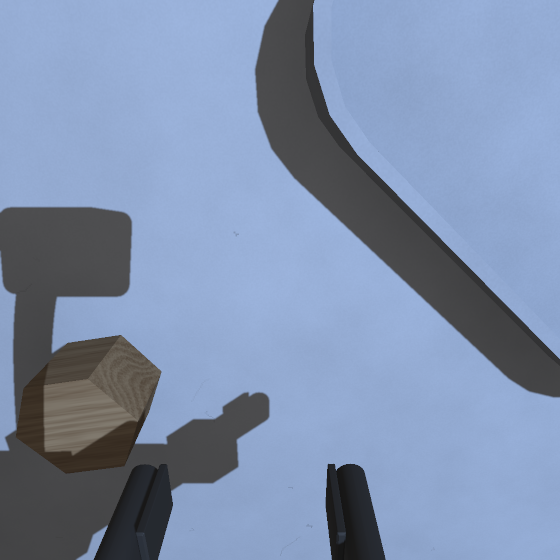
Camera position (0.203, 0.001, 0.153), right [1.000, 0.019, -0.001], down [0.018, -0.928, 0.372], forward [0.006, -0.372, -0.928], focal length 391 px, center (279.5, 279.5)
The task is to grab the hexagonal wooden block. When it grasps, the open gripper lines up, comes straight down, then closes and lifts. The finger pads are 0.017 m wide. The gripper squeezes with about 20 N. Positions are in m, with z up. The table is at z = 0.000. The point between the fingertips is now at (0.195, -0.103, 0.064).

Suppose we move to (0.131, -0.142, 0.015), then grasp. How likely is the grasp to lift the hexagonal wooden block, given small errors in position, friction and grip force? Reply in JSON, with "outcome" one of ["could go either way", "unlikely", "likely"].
{"outcome": "unlikely"}
